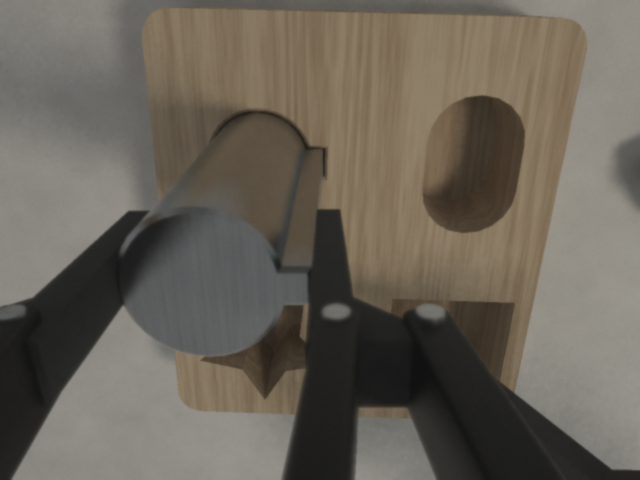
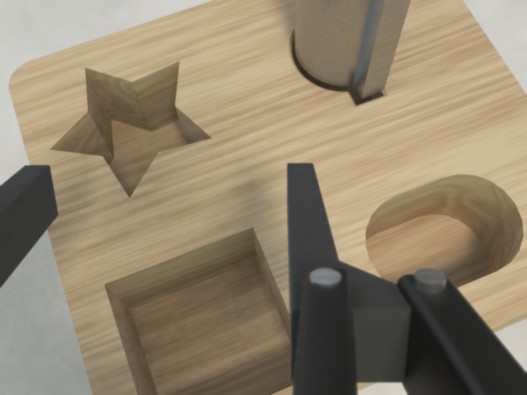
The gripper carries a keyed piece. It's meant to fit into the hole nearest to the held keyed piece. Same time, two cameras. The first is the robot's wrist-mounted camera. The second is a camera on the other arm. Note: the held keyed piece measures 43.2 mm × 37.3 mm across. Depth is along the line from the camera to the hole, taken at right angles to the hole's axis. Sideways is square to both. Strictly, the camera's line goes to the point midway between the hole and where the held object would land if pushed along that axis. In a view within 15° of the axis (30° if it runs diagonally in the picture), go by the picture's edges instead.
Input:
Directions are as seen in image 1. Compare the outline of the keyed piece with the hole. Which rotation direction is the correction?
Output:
Clockwise
